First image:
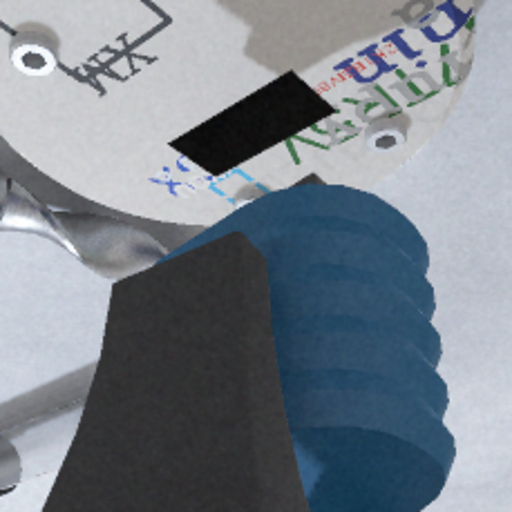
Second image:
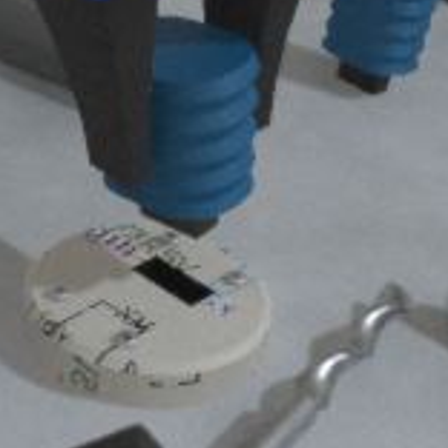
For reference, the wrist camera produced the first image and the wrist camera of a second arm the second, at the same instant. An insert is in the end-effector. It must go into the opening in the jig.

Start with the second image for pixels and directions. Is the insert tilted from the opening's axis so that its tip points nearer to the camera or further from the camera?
further

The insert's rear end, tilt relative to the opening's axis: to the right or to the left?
left

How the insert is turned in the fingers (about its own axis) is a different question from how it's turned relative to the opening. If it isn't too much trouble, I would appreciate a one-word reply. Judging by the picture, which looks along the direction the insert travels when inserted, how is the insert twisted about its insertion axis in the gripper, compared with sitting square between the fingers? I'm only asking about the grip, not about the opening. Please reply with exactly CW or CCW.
CCW

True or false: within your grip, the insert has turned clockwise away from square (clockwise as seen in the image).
False

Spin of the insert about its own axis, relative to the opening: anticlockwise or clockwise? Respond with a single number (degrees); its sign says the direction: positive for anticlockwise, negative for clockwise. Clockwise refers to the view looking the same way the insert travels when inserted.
2

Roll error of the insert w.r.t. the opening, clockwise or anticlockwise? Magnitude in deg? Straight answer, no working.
2° anticlockwise

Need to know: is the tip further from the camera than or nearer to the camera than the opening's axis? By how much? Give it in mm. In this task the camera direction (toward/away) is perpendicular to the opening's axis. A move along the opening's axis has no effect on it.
2.3 mm further
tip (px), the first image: [275, 221]
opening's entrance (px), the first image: [250, 127]
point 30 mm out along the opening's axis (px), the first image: [260, 355]
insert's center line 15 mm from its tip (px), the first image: [280, 327]
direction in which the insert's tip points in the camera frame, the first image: [-0.03, -0.88, 0.47]
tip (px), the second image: [178, 220]
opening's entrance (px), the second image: [173, 280]
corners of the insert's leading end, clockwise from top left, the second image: [141, 215], [160, 202], [215, 226], [196, 240]
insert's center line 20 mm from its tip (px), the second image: [176, 130]
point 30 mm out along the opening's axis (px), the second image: [192, 151]
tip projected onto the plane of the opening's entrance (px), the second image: [170, 274]
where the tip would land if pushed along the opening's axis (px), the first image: [271, 125]

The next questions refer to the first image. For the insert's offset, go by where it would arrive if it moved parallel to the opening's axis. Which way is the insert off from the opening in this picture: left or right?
right

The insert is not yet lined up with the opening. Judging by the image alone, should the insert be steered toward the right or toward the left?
Toward the left
